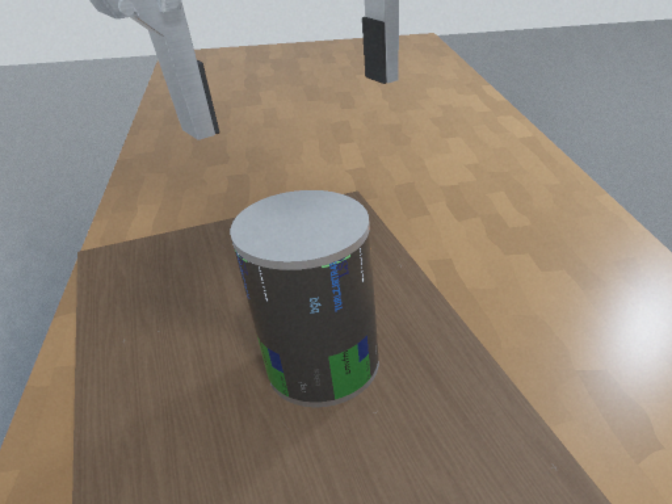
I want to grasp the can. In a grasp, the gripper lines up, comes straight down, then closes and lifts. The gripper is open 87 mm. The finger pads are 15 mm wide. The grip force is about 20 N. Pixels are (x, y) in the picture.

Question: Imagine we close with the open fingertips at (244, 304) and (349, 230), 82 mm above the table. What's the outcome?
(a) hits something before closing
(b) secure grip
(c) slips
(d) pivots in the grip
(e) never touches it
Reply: b
